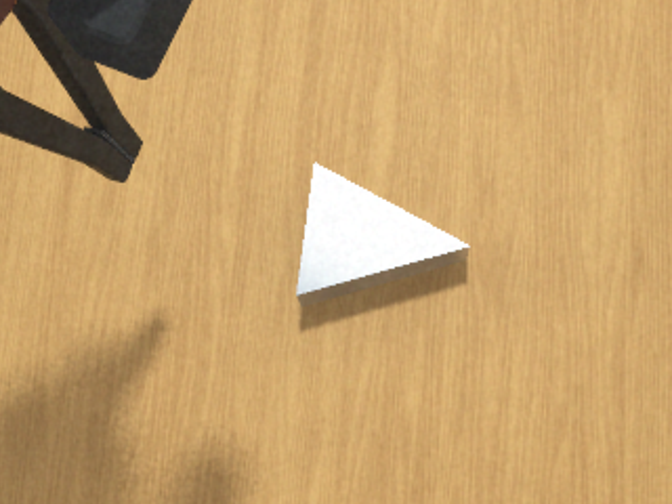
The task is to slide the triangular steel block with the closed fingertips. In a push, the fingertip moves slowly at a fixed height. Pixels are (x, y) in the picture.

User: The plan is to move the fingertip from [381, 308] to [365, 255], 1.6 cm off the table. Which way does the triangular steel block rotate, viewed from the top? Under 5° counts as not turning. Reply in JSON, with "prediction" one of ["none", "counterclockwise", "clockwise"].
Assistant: {"prediction": "none"}

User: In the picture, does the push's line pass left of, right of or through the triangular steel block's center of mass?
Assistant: Through it

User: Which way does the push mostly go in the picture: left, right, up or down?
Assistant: up
